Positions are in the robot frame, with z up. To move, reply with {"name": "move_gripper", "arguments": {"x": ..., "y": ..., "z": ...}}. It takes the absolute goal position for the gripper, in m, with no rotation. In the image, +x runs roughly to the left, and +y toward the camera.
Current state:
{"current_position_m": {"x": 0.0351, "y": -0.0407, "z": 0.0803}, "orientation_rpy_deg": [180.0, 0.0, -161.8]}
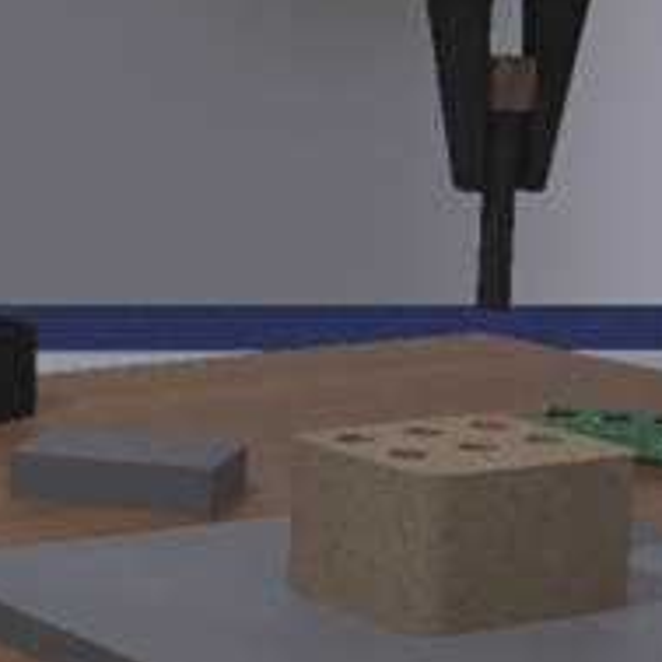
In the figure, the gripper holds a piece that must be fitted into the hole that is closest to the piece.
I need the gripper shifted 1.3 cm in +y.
{"name": "move_gripper", "arguments": {"x": 0.0351, "y": -0.0277, "z": 0.0803}}
